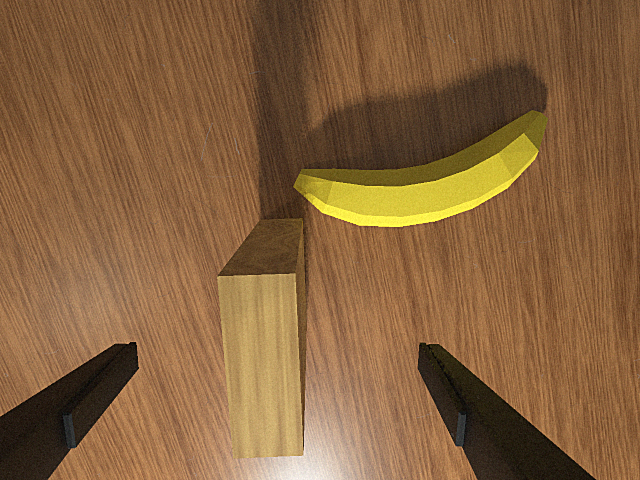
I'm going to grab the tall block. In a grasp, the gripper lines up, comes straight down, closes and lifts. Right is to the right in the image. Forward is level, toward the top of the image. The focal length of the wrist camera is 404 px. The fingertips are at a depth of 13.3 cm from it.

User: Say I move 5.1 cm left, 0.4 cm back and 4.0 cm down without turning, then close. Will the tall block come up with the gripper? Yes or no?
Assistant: No

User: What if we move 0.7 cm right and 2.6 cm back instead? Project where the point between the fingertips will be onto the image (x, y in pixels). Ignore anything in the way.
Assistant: [301, 425]

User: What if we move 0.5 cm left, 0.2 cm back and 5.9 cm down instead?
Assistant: [279, 298]
